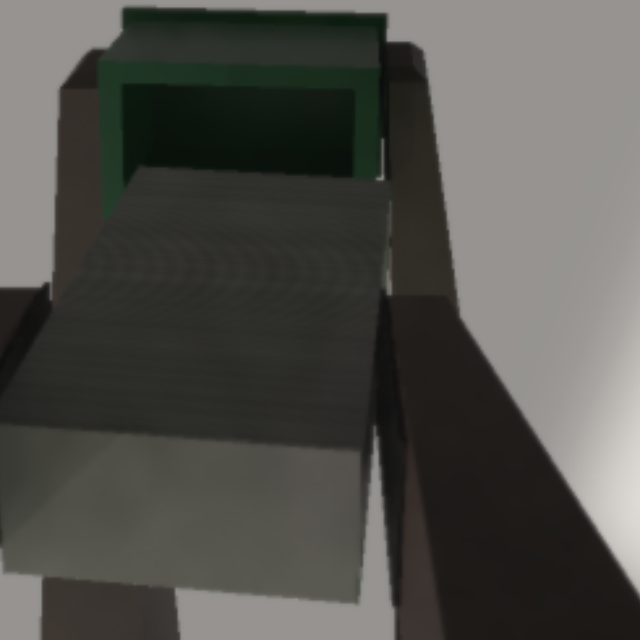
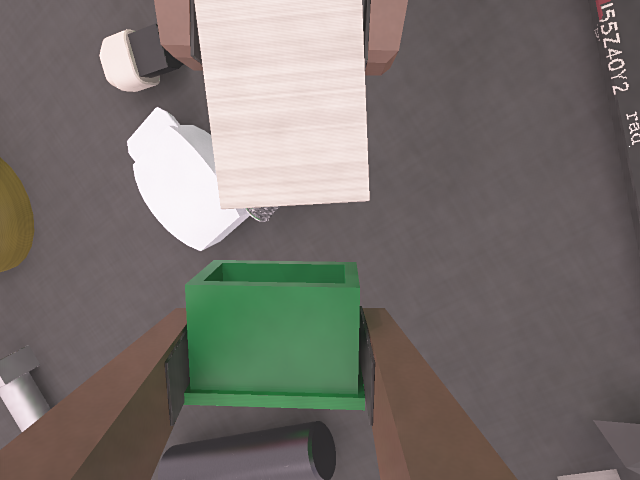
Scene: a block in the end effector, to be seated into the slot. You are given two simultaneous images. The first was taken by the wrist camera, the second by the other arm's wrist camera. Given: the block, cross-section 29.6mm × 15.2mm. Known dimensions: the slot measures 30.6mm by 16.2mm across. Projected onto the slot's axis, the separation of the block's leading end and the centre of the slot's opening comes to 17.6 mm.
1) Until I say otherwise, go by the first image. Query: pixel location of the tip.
(264, 230)
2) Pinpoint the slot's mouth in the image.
(237, 145)
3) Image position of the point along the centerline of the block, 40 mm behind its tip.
(197, 444)
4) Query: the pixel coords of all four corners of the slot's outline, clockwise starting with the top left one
(120, 82), (355, 89), (352, 206), (123, 199)
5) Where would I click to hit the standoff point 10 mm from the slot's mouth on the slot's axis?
(229, 171)
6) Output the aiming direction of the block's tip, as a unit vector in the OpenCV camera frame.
[0.10, -0.34, 0.94]
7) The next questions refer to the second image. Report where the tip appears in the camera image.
(297, 198)
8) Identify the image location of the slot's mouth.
(278, 272)
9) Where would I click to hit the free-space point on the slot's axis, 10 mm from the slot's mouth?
(278, 229)
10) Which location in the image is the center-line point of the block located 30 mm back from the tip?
(285, 47)
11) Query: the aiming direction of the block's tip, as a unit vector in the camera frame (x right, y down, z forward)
[0.07, 0.96, 0.26]
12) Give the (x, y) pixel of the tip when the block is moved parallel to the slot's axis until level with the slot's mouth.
(298, 278)
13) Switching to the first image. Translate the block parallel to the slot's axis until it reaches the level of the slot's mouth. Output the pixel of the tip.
(275, 179)
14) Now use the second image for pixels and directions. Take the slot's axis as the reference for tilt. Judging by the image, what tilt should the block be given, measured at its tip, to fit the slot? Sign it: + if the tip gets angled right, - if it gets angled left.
-4°
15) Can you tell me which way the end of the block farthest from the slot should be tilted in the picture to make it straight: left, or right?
Right
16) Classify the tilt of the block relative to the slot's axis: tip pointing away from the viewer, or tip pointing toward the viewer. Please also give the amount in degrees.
Away, 4 degrees
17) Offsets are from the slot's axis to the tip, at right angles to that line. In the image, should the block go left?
Yes
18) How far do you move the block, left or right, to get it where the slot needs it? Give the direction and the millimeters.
4.4 mm left
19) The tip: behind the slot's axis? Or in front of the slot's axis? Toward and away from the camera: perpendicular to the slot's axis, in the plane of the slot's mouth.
In front
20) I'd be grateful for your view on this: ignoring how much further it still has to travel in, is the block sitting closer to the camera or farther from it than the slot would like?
closer
